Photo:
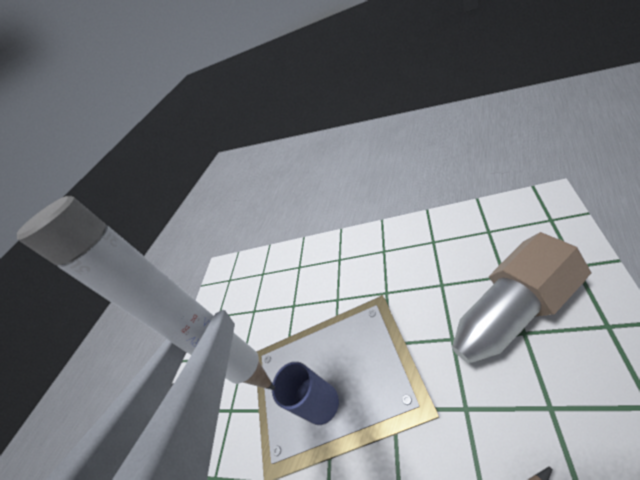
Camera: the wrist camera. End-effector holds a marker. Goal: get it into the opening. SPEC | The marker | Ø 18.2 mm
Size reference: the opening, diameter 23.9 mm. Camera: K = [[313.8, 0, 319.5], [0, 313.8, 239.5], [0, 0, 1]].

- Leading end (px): (273, 388)
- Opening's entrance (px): (291, 384)
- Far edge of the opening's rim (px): (277, 375)
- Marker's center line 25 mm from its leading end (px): (249, 370)
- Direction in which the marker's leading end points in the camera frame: [0.41, 0.67, 0.62]
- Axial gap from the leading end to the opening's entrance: 10 mm
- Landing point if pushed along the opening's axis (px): (282, 393)
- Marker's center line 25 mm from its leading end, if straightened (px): (249, 374)
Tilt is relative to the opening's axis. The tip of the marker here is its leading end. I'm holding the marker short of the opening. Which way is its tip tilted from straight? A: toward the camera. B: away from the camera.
A
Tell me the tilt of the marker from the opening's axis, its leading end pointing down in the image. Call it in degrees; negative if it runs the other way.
3.9
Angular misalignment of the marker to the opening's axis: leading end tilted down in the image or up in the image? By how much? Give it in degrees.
3.9° down
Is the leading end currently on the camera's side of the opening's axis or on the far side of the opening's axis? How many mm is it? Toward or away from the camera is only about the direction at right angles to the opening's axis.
2 mm to the far side
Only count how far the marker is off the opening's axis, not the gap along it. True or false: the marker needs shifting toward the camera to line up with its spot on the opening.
True
